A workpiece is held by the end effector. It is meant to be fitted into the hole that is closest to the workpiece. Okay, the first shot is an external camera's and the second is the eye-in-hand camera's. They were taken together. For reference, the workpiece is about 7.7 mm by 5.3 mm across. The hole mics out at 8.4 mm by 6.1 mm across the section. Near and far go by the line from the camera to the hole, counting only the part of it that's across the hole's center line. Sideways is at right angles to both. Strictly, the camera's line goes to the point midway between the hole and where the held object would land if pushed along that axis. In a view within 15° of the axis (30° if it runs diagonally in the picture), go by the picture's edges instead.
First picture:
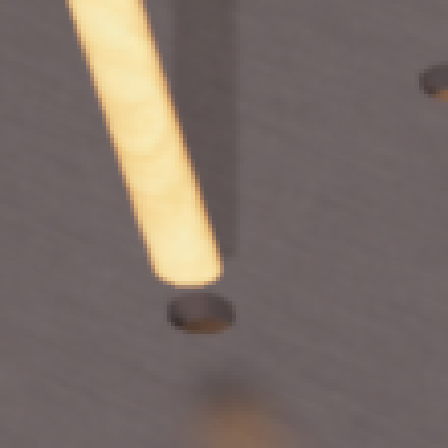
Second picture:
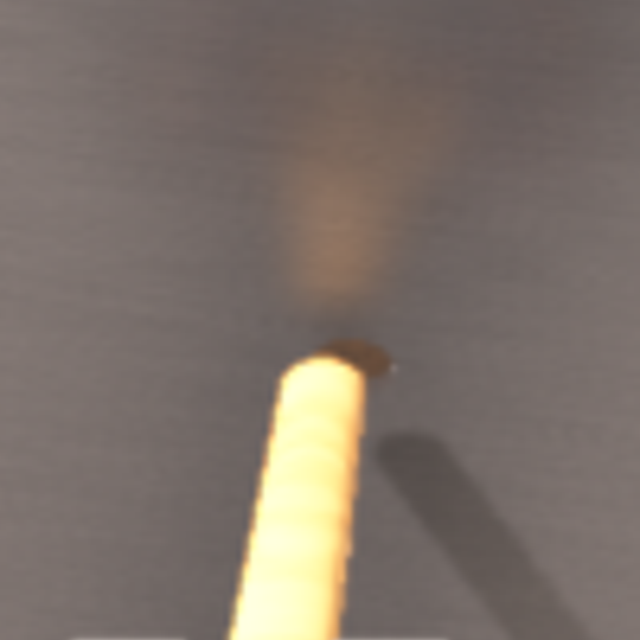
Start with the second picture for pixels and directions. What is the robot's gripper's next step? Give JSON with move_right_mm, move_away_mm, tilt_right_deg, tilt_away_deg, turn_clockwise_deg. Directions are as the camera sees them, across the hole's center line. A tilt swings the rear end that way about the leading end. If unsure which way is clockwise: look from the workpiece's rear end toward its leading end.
{"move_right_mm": 2.4, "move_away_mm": 1.7, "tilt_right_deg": 0, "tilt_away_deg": 0, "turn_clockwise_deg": 6}
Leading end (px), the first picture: (187, 267)
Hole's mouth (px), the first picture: (201, 313)
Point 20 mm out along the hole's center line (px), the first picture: (157, 172)
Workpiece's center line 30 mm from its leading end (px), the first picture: (119, 46)
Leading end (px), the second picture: (324, 386)
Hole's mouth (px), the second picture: (352, 367)
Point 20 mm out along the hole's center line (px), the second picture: (341, 456)
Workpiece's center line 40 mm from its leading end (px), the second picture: (291, 600)
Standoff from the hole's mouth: 9.1 mm
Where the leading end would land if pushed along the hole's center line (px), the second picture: (330, 348)
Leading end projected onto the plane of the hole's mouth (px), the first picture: (207, 330)
